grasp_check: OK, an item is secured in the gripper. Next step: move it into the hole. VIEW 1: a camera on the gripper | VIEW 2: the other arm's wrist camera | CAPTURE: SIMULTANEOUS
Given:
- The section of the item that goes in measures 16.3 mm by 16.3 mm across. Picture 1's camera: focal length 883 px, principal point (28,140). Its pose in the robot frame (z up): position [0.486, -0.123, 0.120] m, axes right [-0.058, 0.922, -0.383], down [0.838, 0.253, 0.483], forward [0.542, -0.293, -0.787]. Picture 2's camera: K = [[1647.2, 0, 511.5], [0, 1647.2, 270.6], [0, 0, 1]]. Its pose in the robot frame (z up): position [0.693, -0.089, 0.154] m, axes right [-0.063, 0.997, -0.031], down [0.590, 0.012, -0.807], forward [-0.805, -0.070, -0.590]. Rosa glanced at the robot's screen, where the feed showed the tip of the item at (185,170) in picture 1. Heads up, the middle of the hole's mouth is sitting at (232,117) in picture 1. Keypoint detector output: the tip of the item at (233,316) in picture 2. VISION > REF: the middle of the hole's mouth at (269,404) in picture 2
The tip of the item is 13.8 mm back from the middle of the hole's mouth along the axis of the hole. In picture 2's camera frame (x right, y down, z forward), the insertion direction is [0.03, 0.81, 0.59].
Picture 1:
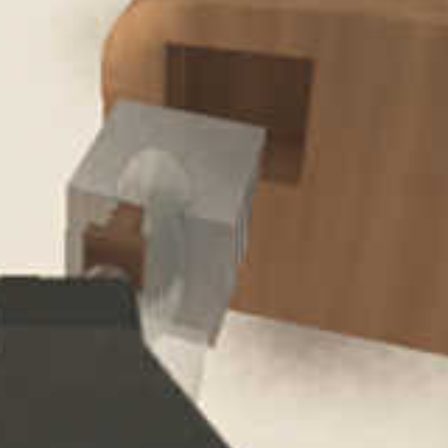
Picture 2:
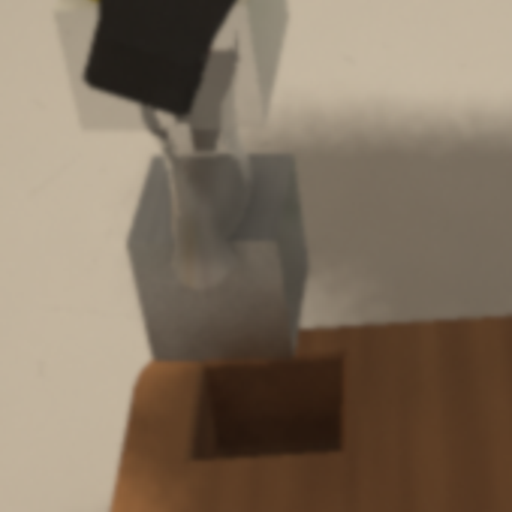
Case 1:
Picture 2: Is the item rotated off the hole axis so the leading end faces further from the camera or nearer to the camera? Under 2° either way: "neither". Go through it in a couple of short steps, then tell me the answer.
Leading end at (233,316)
20 mm back along its center line: (209,178)
If it were straight, that would be at (210,173)
The difference has a component of 5.1 px nearer to the camera
At about 4.79 px/mm, that's 5.1 / 4.79 = 1.1 mm
Its back end leans asin(1.1 / 20) = 3° that way, so its leading end points further from the camera
So: Further
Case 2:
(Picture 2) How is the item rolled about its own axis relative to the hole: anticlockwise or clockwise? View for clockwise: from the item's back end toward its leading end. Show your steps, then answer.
Across its leading end, its midline runs from (168,317) to (299,315)
Matched to the hole, that would run from (168,320) to (299,311)
So it's rolled about 4° clockwise
So: Clockwise
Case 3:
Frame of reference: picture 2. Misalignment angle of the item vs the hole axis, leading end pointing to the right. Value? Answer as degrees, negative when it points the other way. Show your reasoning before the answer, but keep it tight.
Leading end at (233,316)
20 mm back along its center line: (209,178)
If it were straight, that would be at (210,173)
The difference has a component of 1.8 px to the left
At about 9.18 px/mm, that's 1.8 / 9.18 = 0.2 mm
Its back end leans asin(0.2 / 20) = 1° that way, so its leading end points to the right
So: 1
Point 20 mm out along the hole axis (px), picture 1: (194,203)
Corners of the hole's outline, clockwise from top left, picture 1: (163,44), (313,60), (299,189), (161,167)
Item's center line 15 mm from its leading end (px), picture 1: (149,252)
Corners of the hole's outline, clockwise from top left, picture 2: (202,362), (343,353), (340,448), (189,458)
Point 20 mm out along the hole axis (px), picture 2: (248,272)
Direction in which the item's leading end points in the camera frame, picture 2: [0.03, 0.77, 0.63]
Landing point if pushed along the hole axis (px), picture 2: (248,405)
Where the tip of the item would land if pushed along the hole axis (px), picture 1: (212,114)
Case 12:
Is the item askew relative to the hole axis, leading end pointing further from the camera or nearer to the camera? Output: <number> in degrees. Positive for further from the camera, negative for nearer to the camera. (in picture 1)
-3
